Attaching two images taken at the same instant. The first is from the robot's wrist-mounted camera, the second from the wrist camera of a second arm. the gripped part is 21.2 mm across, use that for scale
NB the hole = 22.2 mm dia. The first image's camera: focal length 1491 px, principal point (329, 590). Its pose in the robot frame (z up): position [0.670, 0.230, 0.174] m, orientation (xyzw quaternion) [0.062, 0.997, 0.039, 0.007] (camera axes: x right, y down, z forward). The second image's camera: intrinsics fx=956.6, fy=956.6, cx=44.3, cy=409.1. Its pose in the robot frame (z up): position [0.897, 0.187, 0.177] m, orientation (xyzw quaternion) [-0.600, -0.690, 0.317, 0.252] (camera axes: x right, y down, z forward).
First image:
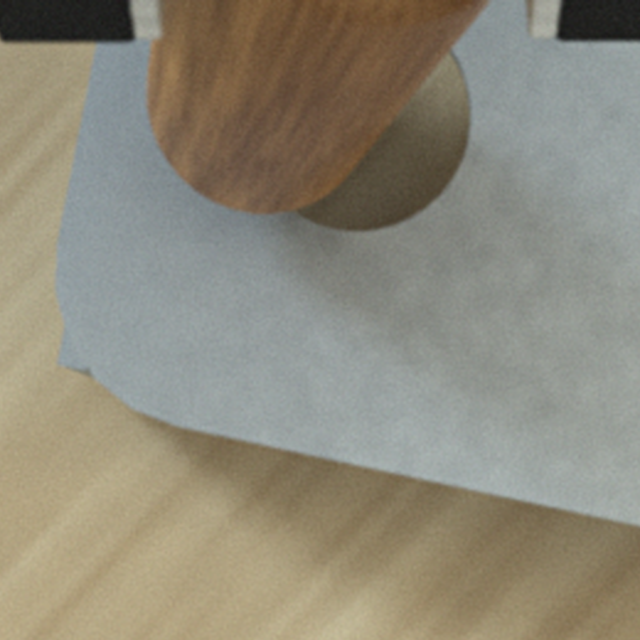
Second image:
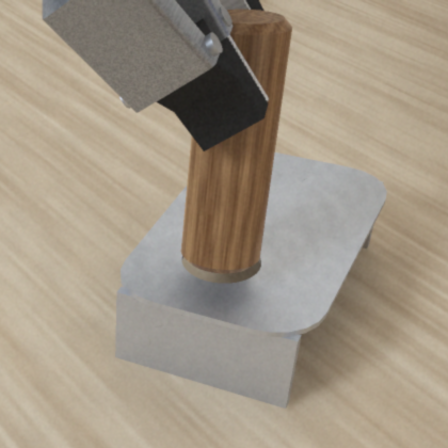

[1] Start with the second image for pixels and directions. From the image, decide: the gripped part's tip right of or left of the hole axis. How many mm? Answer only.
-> left, 0.5 mm

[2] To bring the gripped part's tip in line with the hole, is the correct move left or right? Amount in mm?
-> right, 0.5 mm

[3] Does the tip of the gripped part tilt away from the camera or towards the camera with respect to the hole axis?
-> towards

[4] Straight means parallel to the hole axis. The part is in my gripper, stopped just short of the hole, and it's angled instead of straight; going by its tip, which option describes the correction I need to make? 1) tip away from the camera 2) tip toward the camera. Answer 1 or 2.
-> 1

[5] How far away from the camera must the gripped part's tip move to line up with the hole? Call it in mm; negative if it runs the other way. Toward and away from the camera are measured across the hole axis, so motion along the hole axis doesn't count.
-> 9.3

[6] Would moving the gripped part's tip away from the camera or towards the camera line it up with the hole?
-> away

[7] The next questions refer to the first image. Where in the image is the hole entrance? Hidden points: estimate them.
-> (357, 115)

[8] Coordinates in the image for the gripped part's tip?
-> (259, 103)

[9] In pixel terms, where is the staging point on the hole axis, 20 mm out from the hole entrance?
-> (359, 59)

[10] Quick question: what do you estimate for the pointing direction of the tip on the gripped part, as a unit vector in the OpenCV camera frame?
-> [-0.15, -0.07, 0.99]

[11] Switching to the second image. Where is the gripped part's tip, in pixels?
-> (219, 260)

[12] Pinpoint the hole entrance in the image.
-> (221, 260)

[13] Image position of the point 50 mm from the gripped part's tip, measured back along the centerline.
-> (241, 69)

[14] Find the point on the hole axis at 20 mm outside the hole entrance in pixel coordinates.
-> (228, 197)

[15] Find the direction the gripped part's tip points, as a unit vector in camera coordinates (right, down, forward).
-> [-0.01, 0.84, 0.55]

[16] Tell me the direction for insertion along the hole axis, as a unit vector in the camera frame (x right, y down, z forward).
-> [0.03, 0.74, 0.67]

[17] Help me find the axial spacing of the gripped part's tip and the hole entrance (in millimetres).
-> 6.3 mm

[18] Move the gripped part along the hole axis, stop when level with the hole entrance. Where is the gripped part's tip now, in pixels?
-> (217, 279)

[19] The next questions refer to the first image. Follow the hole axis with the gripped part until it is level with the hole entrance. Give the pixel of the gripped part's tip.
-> (262, 118)
